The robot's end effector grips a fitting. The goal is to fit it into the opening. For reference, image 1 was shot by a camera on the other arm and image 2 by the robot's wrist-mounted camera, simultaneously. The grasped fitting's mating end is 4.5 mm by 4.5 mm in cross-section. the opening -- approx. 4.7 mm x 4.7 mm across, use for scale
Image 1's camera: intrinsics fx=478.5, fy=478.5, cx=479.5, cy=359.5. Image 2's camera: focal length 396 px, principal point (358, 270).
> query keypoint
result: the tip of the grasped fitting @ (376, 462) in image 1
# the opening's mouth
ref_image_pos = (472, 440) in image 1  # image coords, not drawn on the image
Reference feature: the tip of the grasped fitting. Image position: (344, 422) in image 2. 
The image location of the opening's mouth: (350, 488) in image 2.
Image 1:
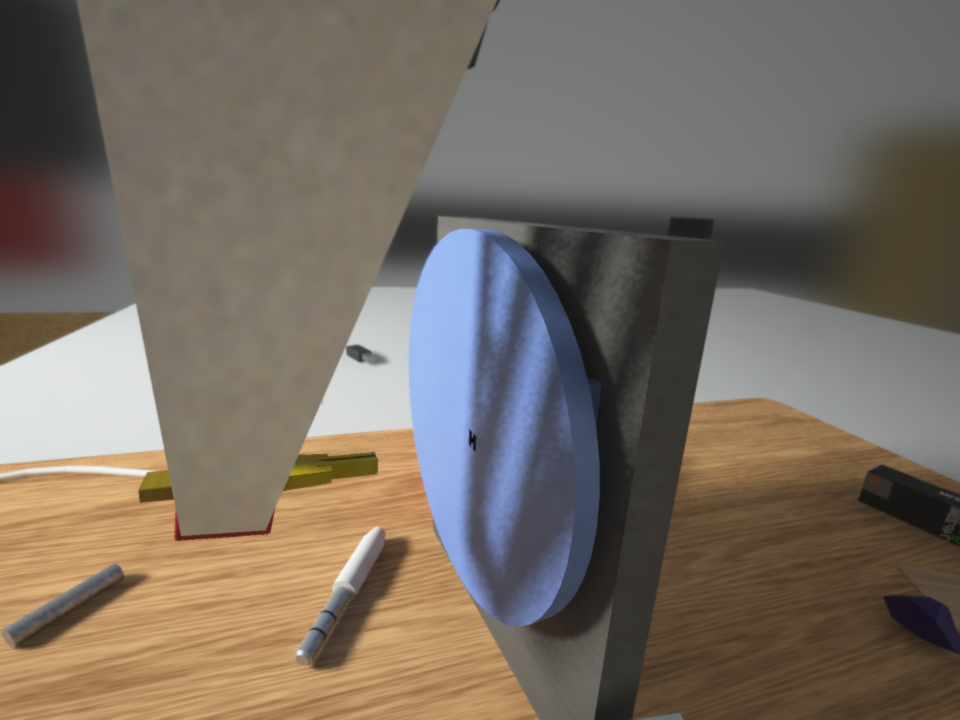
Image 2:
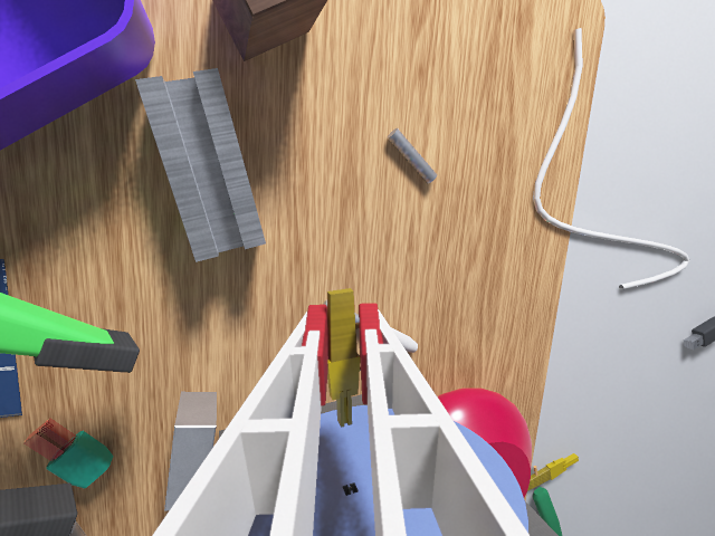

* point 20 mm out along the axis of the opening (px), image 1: (406, 452)
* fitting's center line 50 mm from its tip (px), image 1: (159, 485)
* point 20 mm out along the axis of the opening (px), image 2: (346, 445)
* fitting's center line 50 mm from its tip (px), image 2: (340, 299)
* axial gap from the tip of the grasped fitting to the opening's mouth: 28.2 mm
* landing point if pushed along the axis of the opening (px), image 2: (350, 484)
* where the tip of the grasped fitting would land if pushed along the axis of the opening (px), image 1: (470, 445)
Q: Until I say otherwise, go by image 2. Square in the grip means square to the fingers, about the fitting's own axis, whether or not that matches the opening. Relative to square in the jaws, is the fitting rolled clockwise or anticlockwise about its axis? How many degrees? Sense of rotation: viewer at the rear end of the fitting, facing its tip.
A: anticlockwise, 19°
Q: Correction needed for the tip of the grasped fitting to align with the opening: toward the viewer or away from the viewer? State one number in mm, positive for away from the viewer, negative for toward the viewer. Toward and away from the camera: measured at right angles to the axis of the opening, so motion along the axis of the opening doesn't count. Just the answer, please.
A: -2.2
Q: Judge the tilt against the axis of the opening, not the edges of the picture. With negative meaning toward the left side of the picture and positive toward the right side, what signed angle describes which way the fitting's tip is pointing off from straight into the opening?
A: -3°
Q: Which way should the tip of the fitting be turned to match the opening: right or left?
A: Right
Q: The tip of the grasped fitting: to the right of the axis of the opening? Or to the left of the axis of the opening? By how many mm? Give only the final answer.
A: right, 0.3 mm
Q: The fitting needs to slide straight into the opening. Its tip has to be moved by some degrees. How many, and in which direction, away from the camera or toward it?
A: 3 degrees, toward the camera.
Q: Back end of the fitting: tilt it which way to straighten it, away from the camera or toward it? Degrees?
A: Away from the camera, 3°
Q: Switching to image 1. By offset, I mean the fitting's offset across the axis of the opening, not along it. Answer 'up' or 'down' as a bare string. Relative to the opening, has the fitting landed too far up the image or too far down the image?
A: down
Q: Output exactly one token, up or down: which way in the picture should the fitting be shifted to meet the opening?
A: up
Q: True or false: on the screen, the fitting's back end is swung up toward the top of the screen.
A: True
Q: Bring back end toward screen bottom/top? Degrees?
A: Toward screen bottom, 4°
